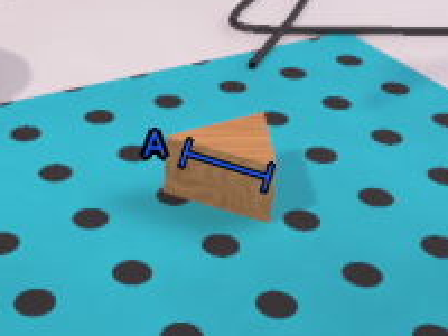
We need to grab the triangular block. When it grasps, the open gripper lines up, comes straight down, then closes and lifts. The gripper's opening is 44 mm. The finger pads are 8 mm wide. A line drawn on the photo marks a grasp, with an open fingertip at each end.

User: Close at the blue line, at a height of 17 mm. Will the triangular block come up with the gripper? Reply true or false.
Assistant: false
